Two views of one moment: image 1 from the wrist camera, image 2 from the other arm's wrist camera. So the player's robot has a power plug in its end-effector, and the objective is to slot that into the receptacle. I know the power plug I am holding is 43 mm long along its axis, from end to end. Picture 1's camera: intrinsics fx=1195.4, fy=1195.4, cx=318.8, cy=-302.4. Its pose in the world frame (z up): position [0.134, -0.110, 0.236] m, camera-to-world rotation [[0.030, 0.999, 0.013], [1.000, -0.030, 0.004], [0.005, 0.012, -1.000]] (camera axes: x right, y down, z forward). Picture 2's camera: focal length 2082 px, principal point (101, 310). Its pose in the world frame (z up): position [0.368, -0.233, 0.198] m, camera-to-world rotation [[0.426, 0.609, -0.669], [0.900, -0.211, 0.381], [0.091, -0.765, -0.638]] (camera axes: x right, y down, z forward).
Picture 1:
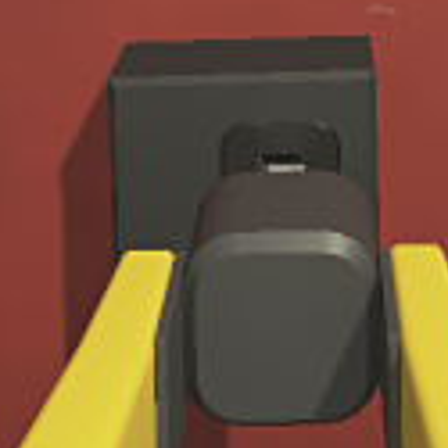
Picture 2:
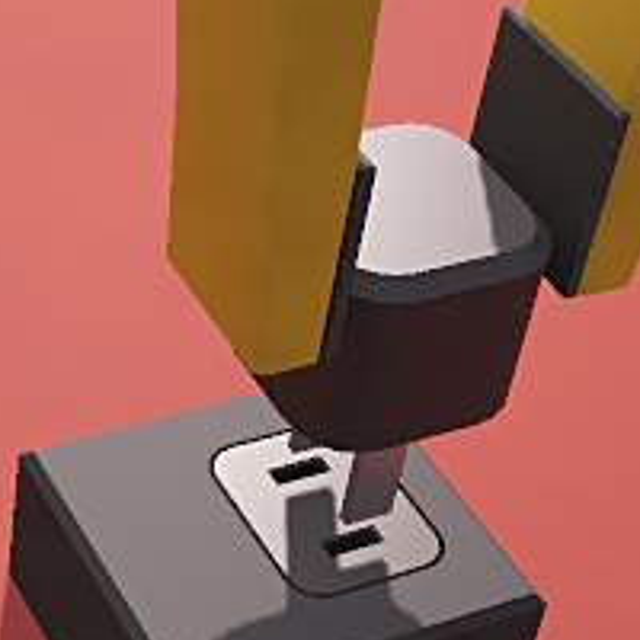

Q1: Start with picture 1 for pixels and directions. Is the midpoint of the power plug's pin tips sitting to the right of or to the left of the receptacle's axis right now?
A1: Right
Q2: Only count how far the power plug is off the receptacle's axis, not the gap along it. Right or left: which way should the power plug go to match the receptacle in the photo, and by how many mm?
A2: Left, 1.3 mm
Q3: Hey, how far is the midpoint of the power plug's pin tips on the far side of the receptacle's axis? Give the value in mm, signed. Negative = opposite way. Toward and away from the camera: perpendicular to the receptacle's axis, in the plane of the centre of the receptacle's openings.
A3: -0.3
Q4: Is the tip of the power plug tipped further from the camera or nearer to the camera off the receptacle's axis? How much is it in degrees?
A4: 0°
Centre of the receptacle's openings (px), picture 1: (281, 196)
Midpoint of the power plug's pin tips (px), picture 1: (288, 204)
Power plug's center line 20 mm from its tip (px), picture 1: (285, 258)
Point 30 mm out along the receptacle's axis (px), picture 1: (276, 280)
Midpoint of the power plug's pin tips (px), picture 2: (338, 481)
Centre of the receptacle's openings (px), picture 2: (325, 505)
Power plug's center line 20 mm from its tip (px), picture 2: (367, 356)
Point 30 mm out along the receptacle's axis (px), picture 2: (368, 315)
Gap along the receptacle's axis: 3.5 mm
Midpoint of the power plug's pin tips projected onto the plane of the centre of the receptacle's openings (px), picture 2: (333, 501)
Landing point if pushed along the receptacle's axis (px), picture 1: (288, 195)
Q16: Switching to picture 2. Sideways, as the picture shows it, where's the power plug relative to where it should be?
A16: Too far right
